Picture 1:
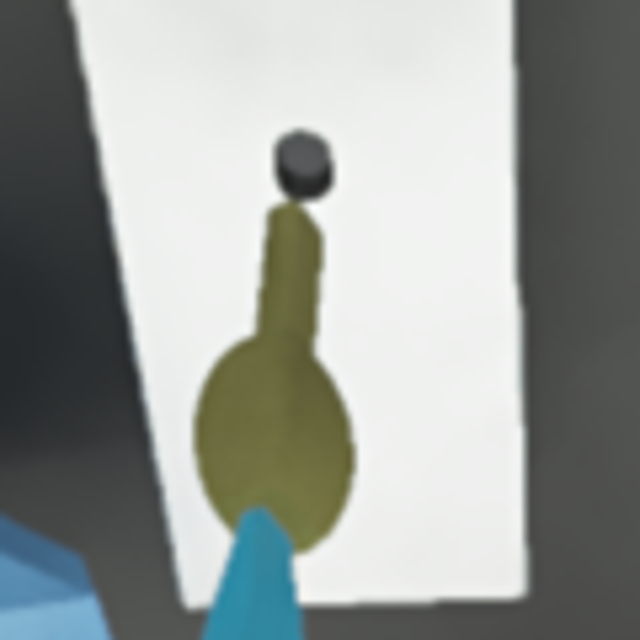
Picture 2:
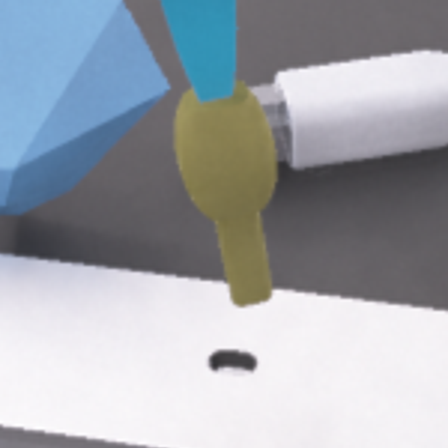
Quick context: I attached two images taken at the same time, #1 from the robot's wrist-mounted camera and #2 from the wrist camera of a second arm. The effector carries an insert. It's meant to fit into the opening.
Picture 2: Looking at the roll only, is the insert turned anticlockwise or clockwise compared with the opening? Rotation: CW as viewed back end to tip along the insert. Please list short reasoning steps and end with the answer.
Across its tip, its midline runs from [231, 302] to [273, 292]
Matched to the opening, that would run from [231, 296] to [272, 298]
So it's rolled about 24° anticlockwise
Answer: anticlockwise

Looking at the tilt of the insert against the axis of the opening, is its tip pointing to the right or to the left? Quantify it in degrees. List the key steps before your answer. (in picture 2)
Tip at [252, 297]
30 mm back along its center line: [212, 78]
If it were straight, that would be at [239, 86]
The difference has a component of 26.5 px to the left
At about 9.16 px/mm, that's 26.5 / 9.16 = 2.9 mm
Its back end leans asin(2.9 / 30) = 6° that way, so its tip points to the right
Answer: right, 6°

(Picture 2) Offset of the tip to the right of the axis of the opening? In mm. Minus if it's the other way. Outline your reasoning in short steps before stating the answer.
Tip at [252, 297], opening at [232, 362]
Gap along the axis ≈ 11.9 mm
Pushed straight in, it lands at [256, 366]
Its miss has a component of 23.5 px to the right
Scale that way ≈ 7.58 px/mm
Offset = 23.5 / 7.58 = 3.1 mm
Answer: +3.1

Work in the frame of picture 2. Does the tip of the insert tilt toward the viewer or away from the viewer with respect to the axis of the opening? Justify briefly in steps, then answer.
If it were straight, the insert would be seen about 49° from end-on
It's seen about 53° from end-on
Its back end leans 53 - 49 = 4° away from the viewer, so its tip points toward the viewer
Answer: toward

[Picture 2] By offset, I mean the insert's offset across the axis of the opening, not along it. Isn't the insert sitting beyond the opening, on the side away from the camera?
No

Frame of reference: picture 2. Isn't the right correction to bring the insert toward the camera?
No
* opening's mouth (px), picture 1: [303, 166]
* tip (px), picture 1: [296, 226]
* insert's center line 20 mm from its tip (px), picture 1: [276, 435]
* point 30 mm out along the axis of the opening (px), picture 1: [289, 429]
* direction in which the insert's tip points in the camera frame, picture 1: [-0.01, -0.81, 0.58]
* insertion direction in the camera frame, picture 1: [-0.05, -0.74, 0.67]
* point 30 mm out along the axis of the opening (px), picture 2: [217, 173]
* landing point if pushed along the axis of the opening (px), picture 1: [301, 130]
